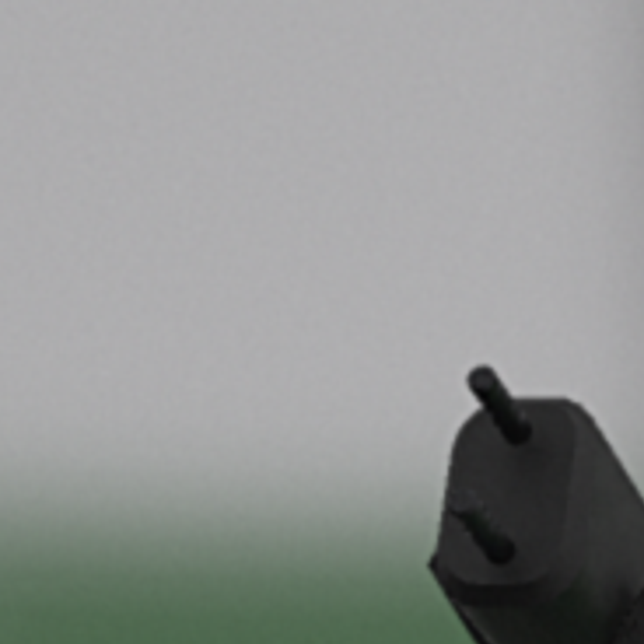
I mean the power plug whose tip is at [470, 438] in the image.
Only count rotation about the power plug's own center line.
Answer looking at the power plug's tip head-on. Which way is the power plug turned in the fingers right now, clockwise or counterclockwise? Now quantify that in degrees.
Counterclockwise, 25°
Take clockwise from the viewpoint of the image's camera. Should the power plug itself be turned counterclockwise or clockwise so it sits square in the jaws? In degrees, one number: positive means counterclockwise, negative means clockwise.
-25
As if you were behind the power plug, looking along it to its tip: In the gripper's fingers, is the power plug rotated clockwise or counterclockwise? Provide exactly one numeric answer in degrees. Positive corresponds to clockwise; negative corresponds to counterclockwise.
25
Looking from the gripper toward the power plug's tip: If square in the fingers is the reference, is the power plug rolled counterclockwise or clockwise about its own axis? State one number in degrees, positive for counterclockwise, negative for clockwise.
-25
